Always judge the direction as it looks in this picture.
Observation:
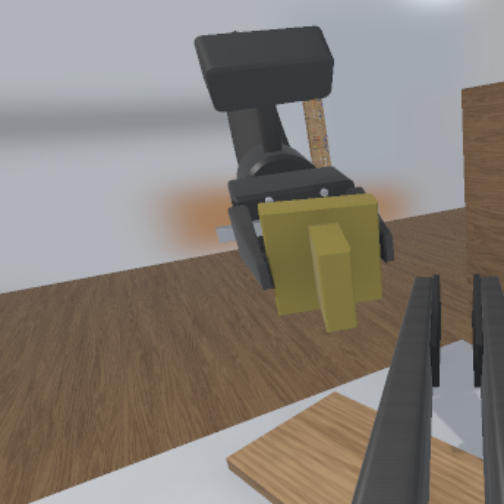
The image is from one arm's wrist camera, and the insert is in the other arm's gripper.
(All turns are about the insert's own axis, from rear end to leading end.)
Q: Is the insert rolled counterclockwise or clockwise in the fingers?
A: clockwise
